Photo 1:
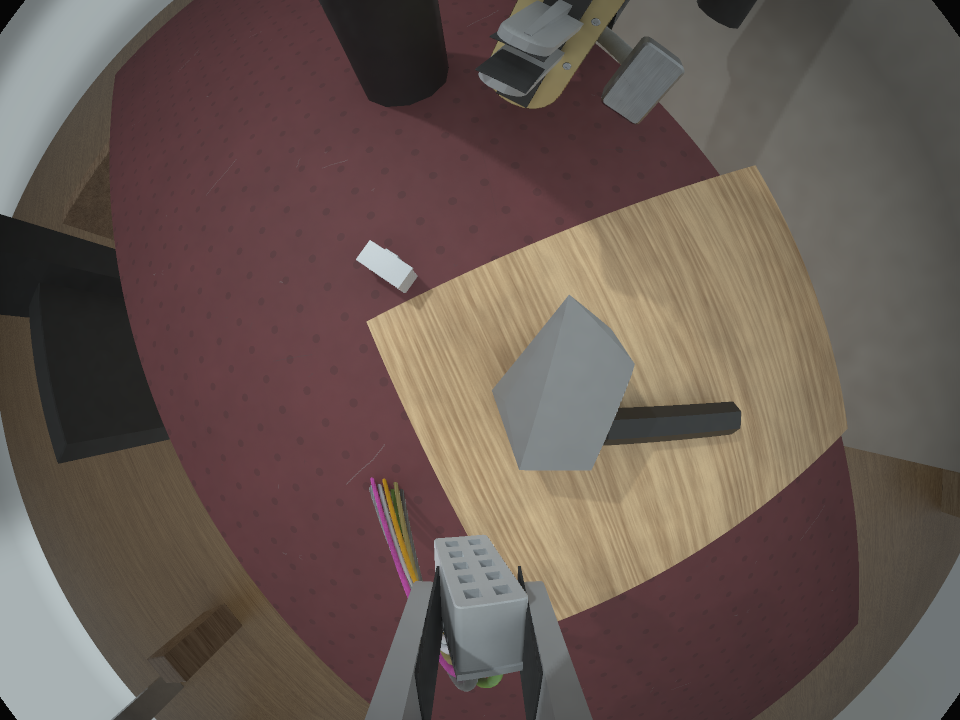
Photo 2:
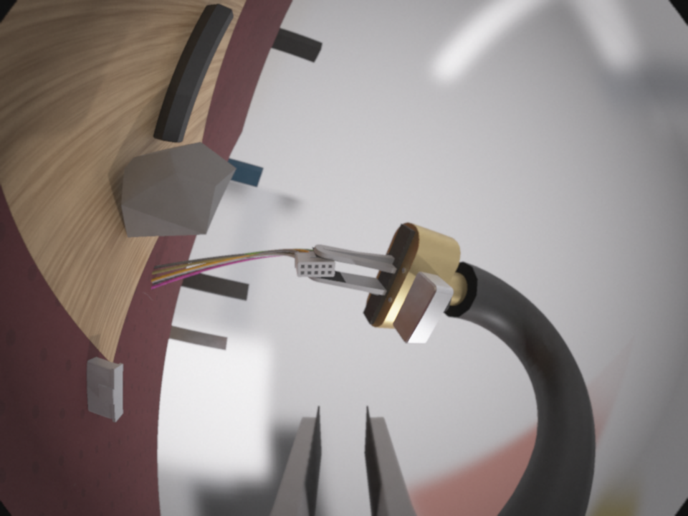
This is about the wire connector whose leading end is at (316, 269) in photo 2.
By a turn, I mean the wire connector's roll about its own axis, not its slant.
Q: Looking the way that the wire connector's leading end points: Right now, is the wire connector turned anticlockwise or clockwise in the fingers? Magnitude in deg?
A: 13° clockwise
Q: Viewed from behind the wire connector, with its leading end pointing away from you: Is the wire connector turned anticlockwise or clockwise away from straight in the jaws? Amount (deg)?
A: 13° clockwise
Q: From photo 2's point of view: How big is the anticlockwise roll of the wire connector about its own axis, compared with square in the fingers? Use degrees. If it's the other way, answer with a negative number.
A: 13
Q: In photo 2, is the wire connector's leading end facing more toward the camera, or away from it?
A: toward
